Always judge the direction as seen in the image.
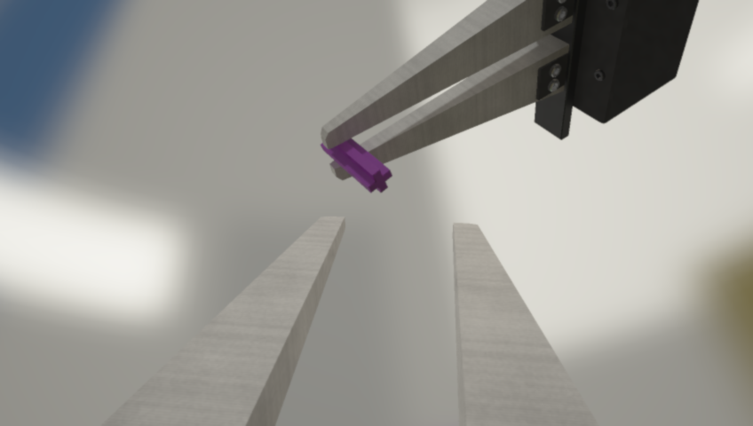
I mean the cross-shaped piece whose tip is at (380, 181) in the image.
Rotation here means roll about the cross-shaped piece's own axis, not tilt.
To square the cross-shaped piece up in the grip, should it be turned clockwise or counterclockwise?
Clockwise
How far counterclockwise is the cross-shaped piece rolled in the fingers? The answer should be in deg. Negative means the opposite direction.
9
